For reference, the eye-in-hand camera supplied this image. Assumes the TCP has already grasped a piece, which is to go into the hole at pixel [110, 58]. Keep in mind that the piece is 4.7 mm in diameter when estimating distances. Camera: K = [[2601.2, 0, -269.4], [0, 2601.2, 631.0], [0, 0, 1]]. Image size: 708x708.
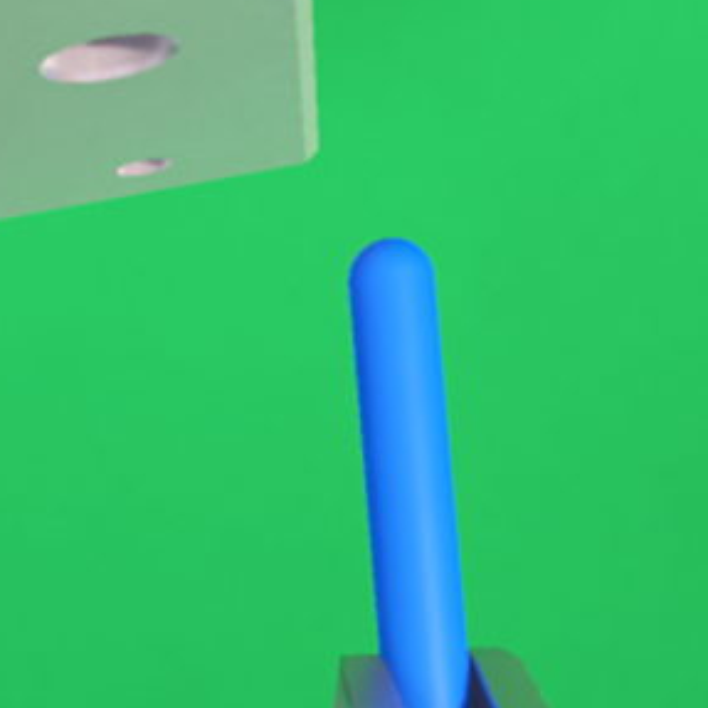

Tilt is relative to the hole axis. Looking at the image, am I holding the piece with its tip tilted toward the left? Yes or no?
No
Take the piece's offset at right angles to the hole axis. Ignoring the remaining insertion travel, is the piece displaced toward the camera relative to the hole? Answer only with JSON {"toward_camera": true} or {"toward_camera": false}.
{"toward_camera": false}
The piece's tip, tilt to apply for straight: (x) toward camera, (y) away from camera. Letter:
x
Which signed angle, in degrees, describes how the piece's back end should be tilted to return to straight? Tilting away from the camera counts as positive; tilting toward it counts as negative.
+2°
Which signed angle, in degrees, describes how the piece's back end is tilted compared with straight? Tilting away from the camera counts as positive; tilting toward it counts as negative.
-2°
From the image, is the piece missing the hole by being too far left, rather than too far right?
No
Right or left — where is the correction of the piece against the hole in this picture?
Left
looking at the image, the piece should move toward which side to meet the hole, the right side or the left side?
the left side
